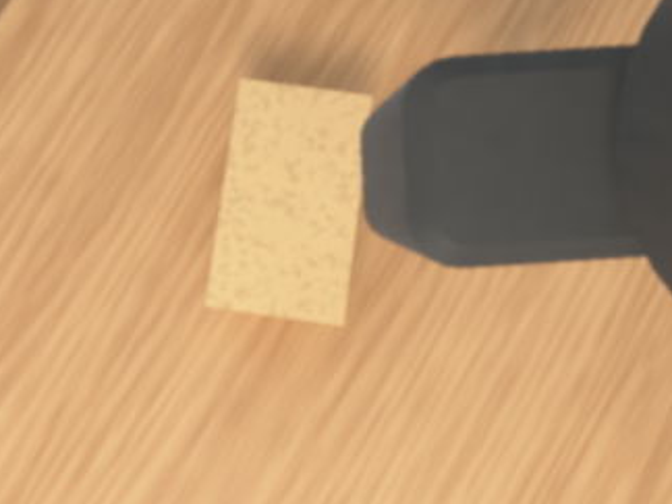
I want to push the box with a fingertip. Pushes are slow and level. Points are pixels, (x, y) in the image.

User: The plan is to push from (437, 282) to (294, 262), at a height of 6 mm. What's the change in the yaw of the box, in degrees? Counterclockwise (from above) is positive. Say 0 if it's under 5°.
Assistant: -27
